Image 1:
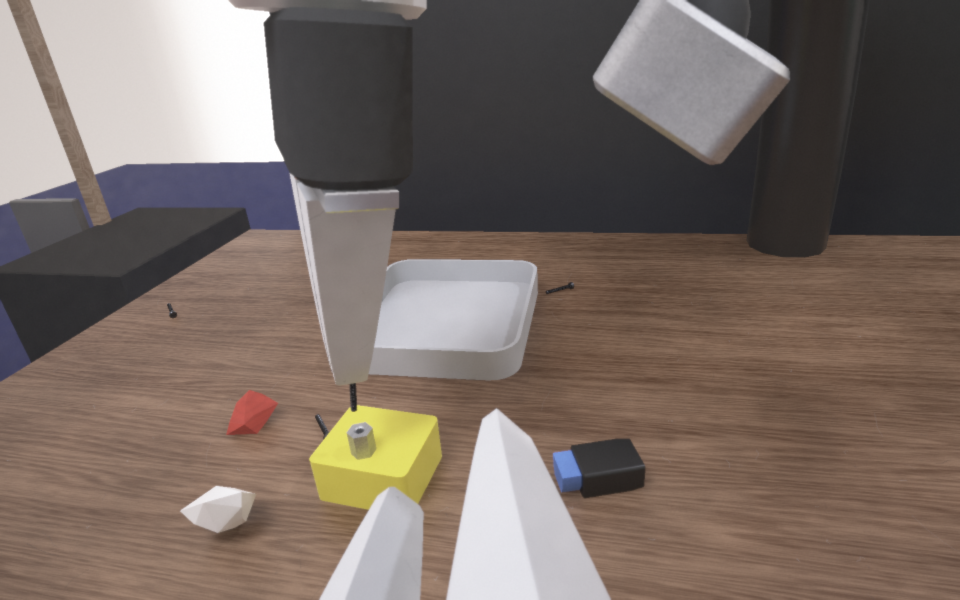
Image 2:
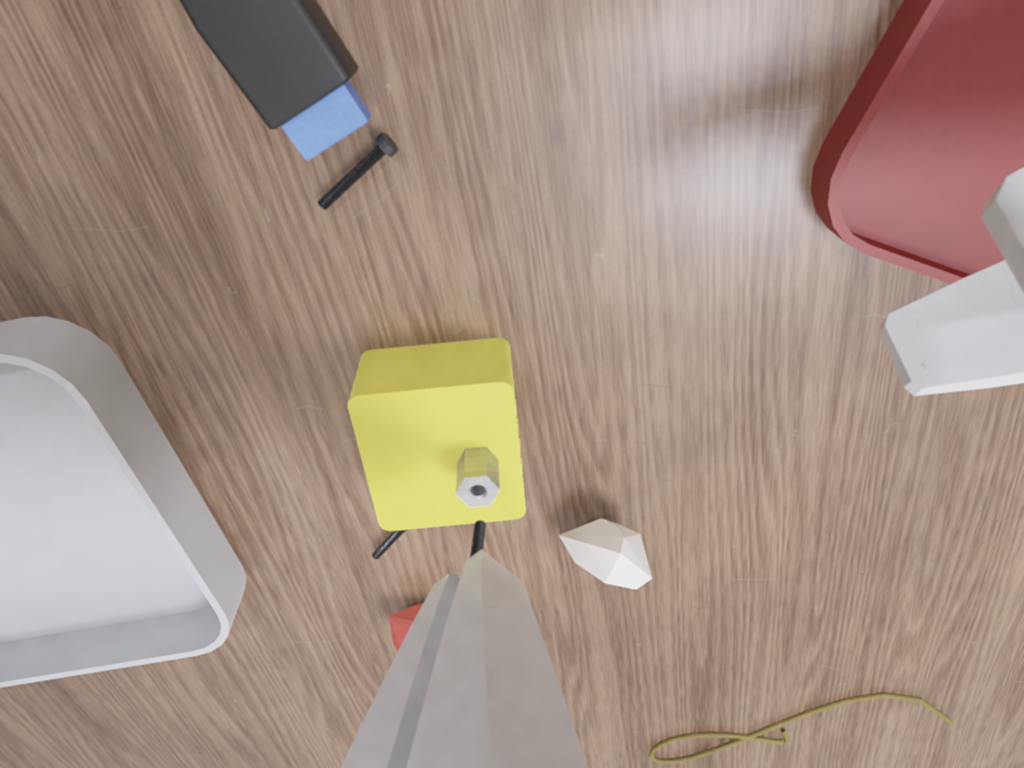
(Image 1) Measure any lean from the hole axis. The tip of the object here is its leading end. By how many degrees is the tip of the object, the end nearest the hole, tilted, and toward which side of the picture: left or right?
7° to the left
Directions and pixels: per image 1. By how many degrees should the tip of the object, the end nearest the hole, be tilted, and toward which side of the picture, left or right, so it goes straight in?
7° to the right
